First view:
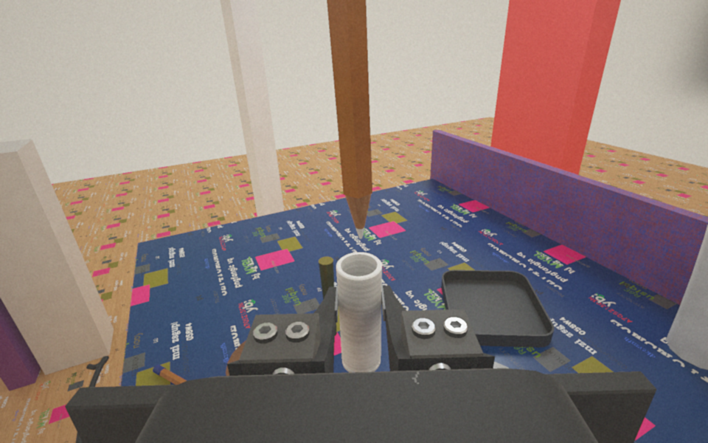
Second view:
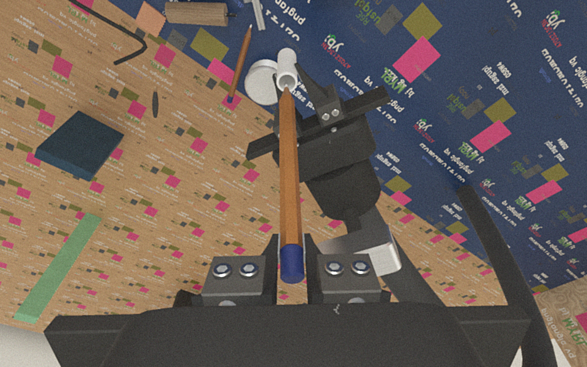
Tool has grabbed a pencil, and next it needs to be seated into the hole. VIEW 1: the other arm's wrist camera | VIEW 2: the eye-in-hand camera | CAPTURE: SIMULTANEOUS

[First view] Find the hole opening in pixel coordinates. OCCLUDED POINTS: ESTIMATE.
(358, 264)
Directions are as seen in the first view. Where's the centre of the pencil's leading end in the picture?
(360, 237)
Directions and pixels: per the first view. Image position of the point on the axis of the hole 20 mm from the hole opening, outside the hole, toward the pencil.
(357, 213)
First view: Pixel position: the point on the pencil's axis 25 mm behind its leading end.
(356, 172)
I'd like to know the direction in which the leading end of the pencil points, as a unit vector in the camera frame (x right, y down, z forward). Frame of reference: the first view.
[0.05, 0.82, 0.57]
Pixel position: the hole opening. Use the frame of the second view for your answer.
(287, 82)
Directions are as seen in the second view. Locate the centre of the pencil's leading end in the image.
(286, 84)
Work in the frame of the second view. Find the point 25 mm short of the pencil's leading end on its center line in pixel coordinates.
(286, 105)
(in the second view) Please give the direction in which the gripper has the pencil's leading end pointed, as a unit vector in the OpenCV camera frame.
[-0.04, -0.76, 0.65]
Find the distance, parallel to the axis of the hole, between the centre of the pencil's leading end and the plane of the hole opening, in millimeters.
9 mm
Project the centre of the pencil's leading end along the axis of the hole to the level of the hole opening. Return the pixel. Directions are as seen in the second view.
(286, 79)
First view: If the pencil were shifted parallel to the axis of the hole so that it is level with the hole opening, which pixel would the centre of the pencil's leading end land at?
(361, 259)
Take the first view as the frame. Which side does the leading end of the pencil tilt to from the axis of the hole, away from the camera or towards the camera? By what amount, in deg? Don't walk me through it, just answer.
5.7° away
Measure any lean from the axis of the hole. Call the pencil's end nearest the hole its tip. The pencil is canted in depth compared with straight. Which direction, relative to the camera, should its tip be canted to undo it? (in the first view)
Toward the camera
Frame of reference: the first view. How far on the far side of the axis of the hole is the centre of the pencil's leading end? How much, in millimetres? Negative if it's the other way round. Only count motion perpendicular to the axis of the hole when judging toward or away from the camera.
3
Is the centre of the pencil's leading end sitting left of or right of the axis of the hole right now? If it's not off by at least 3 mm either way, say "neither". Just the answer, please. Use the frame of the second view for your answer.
neither
